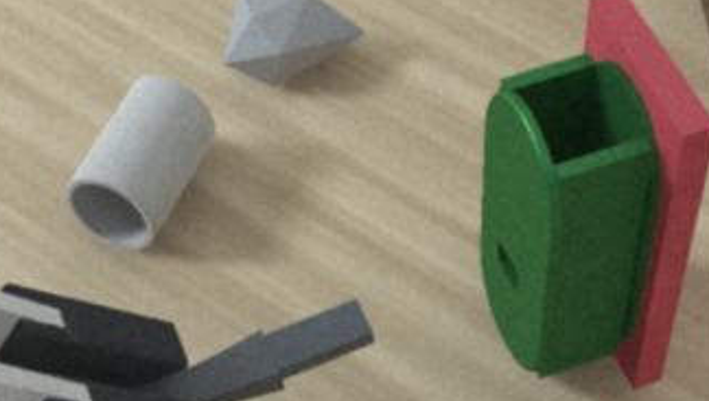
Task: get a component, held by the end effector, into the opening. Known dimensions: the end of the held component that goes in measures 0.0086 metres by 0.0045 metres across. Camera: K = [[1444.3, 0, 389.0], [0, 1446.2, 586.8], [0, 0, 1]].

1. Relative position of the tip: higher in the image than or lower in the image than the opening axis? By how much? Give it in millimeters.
Lower, 1.4 mm
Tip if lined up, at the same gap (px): [361, 315]
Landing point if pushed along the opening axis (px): [513, 273]
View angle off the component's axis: 83.7°
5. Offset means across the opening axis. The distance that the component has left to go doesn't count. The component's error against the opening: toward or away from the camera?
Toward
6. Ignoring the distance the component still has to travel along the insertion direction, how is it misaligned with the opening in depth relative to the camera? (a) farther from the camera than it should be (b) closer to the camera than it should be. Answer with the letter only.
b
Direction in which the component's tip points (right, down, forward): [0.92, -0.38, 0.06]
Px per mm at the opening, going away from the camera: 1.6
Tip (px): [366, 321]
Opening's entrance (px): [507, 267]
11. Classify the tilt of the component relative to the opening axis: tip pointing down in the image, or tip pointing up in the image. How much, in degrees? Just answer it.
Up, 3.7°
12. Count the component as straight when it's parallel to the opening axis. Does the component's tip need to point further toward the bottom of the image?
Yes
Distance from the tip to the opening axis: 2.7 mm
